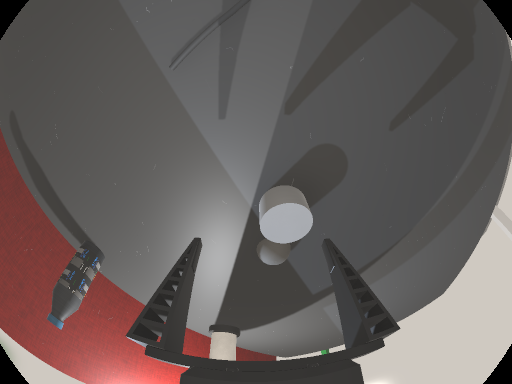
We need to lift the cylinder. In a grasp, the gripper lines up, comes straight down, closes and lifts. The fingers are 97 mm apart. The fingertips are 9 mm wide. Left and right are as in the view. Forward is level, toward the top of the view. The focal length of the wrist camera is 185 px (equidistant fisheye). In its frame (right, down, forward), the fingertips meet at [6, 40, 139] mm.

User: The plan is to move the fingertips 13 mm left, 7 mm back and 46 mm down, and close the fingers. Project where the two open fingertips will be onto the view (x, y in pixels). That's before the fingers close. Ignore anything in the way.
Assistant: [200, 212] and [296, 214]

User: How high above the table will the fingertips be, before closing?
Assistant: 14 mm

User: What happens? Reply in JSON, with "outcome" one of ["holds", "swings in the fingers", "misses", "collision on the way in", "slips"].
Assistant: {"outcome": "collision on the way in"}

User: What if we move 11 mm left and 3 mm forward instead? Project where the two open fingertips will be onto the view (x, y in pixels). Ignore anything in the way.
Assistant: [188, 238] and [311, 240]

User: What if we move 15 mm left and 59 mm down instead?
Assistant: [200, 199] and [293, 201]

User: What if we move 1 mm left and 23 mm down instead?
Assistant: [206, 222] and [314, 224]

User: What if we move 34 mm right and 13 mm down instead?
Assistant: [244, 231] and [352, 229]
